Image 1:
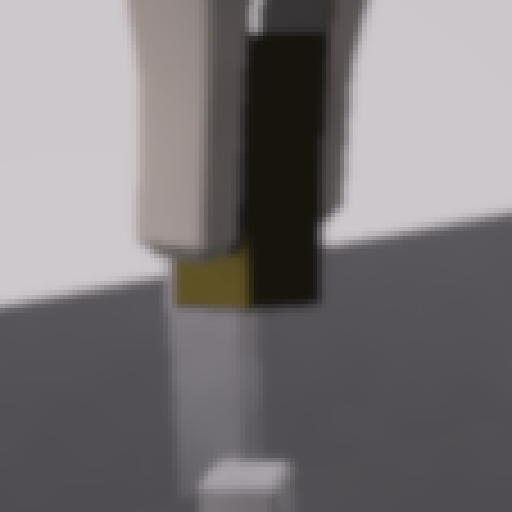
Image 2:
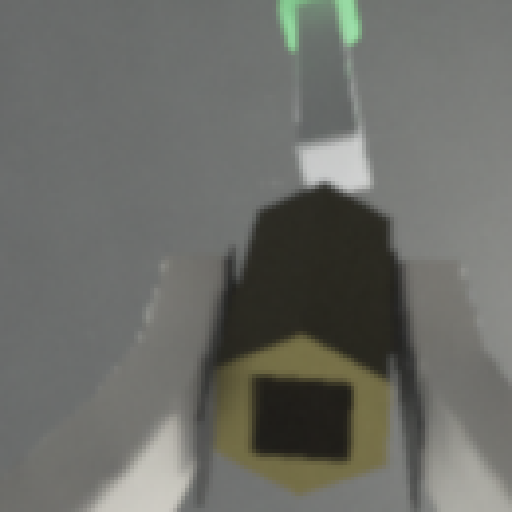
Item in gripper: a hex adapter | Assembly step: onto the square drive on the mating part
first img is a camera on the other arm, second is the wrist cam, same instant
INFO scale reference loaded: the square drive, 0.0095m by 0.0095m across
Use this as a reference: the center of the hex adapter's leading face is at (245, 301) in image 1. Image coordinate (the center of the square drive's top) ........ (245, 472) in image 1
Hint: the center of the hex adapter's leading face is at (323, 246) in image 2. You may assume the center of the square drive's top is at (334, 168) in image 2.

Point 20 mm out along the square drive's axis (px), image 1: (238, 306)
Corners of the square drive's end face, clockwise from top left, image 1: (221, 460), (286, 462), (271, 484), (204, 481)
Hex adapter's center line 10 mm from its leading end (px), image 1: (246, 213)
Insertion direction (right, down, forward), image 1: [0.07, 0.93, 0.35]
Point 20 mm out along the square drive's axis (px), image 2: (342, 243)
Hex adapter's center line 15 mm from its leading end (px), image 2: (313, 322)
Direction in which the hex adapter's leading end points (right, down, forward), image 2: [0.08, -0.34, 0.94]
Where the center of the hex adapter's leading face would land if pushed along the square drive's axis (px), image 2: (318, 170)
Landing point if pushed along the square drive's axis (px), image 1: (252, 465)

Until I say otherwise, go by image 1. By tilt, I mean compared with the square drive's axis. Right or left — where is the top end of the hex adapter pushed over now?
It is pushed over to the right.

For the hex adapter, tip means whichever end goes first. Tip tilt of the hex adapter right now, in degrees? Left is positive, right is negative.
+2.8°

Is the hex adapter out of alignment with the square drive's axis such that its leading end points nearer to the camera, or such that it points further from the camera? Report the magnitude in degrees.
5.7° nearer

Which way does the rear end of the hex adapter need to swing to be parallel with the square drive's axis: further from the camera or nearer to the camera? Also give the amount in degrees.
5.7° nearer

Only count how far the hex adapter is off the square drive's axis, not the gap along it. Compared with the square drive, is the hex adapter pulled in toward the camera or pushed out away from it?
Pushed out

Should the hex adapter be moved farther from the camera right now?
No

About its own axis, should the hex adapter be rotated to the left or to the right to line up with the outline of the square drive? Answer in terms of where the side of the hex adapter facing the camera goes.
Right

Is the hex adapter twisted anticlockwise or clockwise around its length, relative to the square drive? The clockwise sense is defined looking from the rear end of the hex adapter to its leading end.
Clockwise

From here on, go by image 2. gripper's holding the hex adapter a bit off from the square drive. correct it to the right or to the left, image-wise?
to the right
